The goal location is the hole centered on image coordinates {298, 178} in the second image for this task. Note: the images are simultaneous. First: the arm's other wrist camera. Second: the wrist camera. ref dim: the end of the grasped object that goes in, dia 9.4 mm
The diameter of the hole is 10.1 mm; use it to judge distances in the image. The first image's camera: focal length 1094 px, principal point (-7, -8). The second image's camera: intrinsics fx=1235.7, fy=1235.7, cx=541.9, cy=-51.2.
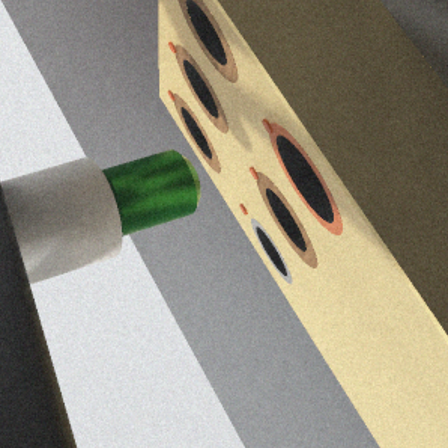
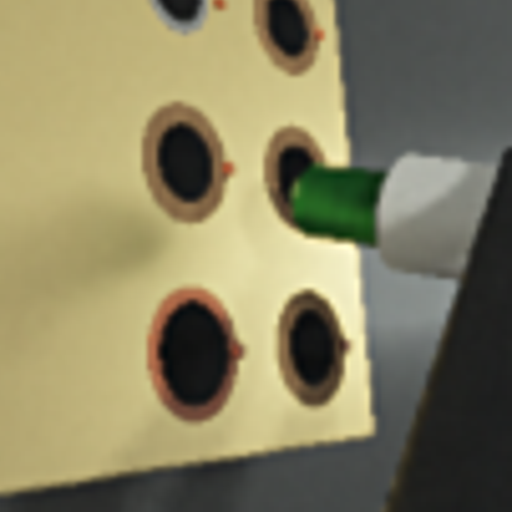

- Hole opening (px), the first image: (200, 88)
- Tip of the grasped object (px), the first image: (189, 179)
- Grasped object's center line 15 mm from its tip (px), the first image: (92, 209)
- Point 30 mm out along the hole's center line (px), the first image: (26, 184)
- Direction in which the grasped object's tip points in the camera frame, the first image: [0.93, -0.22, 0.29]
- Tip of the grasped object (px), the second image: (304, 198)
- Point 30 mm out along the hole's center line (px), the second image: (485, 130)
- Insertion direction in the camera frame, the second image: [-0.88, 0.28, 0.38]
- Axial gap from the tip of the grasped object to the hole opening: 9.7 mm
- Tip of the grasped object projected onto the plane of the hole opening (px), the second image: (244, 214)
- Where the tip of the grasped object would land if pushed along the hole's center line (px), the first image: (248, 146)

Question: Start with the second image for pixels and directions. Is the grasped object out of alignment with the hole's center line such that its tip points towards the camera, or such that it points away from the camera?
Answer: Towards

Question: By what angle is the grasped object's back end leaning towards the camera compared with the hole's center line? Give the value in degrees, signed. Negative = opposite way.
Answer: -3

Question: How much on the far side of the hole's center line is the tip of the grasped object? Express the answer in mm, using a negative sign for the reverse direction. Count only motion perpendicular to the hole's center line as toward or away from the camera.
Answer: -13.2

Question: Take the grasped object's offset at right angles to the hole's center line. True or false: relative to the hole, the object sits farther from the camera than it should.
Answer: False

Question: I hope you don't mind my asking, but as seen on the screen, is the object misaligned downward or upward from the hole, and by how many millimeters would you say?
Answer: Downward, 2.7 mm

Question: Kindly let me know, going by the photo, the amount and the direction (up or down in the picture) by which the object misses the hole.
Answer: Down, 2.7 mm

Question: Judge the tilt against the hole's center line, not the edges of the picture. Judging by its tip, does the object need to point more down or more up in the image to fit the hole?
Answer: down

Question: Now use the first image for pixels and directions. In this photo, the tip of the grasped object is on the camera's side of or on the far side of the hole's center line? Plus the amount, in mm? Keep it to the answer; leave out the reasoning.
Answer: 8.4 mm to the camera's side

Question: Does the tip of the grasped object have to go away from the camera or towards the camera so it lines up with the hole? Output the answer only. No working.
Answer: Away

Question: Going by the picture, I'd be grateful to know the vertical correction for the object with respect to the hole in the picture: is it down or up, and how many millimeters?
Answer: Up, 10.5 mm

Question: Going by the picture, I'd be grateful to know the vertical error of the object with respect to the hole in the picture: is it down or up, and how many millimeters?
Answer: Down, 10.5 mm
